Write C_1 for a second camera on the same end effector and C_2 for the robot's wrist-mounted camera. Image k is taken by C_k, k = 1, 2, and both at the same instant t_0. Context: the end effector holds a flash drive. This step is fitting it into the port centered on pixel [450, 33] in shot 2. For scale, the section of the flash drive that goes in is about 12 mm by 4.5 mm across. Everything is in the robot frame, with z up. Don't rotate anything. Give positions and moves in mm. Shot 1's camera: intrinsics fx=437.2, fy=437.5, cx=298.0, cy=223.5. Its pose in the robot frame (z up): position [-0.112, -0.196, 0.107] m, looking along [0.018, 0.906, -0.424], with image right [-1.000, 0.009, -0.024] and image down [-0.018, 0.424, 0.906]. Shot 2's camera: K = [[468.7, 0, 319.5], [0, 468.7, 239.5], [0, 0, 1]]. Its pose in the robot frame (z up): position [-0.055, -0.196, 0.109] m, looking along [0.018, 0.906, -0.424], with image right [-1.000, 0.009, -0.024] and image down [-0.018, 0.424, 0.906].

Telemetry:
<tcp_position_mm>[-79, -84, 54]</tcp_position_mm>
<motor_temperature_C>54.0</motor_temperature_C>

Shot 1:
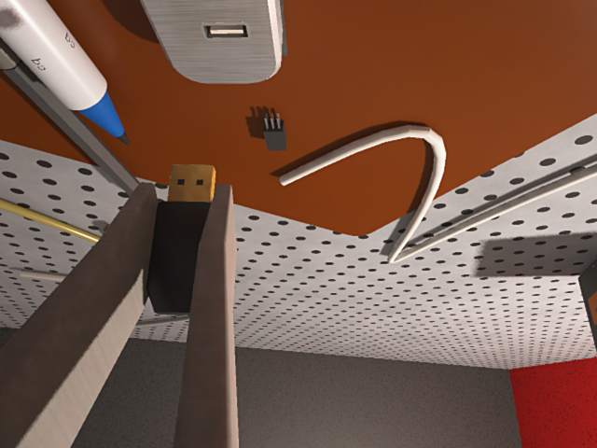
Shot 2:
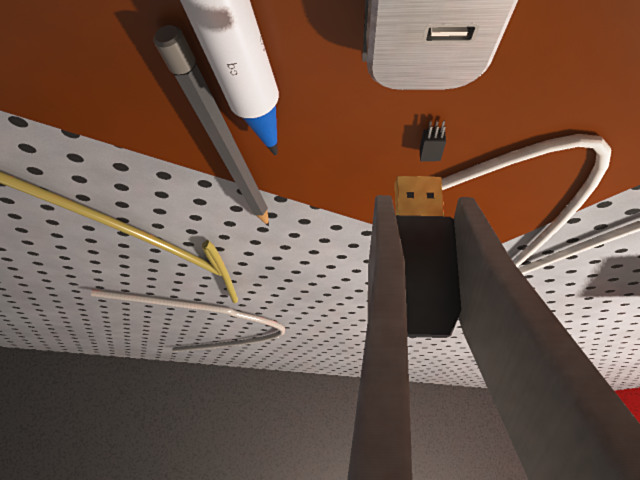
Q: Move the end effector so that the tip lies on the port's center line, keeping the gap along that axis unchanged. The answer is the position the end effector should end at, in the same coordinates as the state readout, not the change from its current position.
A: [-88, -96, 55]
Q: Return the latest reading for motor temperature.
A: 54.0 C
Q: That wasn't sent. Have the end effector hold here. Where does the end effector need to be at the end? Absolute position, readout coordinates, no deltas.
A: [-79, -84, 54]
